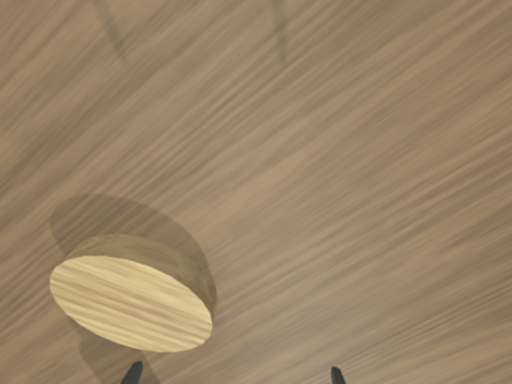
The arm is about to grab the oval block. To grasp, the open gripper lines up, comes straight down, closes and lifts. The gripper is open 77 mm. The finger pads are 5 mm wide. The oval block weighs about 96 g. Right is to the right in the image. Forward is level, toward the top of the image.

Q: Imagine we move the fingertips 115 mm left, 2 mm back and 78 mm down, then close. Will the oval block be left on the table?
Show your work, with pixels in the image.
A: Open fingertips: (10, 254) and (127, 256)
Their height above the table: 17 mm
Way in: a finger hits the oval block at (121, 263).
Answer: Yes

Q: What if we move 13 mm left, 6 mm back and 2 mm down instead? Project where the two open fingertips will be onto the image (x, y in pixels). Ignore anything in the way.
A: (115, 369) and (296, 374)

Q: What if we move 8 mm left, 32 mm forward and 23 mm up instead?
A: (75, 355) and (327, 362)

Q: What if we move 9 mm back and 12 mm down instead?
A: (154, 354) and (324, 358)

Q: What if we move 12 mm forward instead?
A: (138, 342) and (333, 347)
